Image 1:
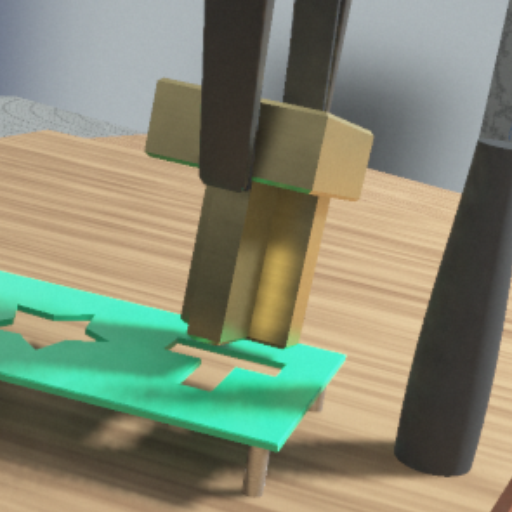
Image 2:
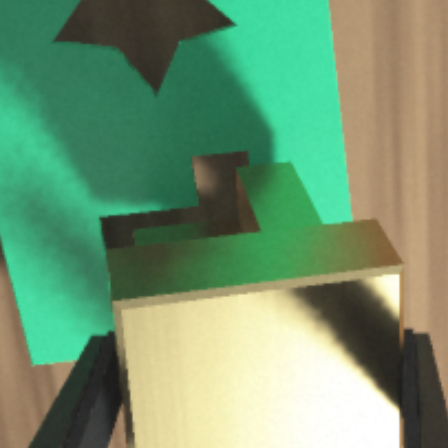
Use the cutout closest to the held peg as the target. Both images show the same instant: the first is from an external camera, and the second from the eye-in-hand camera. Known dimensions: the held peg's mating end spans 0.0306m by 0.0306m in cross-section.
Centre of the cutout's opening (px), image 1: (213, 367)
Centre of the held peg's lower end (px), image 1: (225, 338)
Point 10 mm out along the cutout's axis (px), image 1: (218, 331)
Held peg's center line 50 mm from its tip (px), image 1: (264, 144)
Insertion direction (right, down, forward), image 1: [-0.17, 0.91, 0.39]
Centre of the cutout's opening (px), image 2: (179, 229)
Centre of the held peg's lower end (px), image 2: (215, 238)
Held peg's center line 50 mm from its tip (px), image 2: (259, 374)
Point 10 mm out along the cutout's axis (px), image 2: (176, 252)
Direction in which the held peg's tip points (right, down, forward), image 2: [-0.29, -0.42, 0.86]
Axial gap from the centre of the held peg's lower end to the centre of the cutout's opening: 5.9 mm
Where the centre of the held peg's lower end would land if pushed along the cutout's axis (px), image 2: (216, 225)
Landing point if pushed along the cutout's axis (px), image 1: (222, 359)
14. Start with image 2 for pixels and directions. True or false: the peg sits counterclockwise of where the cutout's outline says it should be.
False.
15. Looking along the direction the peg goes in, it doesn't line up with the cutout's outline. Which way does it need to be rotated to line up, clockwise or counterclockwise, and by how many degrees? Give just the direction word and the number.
counterclockwise 5.0
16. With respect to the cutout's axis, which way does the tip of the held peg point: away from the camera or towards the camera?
Away
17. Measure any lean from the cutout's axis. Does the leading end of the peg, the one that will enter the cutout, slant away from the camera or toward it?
away
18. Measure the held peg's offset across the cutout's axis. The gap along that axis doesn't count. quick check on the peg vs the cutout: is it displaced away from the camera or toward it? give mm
toward the camera, 2.0 mm
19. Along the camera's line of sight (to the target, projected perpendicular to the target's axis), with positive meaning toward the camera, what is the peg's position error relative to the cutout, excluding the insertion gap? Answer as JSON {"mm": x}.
{"mm": 2.0}
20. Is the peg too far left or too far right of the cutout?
right
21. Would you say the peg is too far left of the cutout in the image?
No
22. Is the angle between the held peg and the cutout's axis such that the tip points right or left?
Left
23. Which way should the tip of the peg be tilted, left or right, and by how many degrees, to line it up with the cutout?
Right, 10.5 degrees
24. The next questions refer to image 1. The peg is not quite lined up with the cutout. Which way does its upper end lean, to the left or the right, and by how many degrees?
To the right, 3.6°
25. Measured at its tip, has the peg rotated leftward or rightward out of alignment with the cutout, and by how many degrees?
Leftward, 3.6°
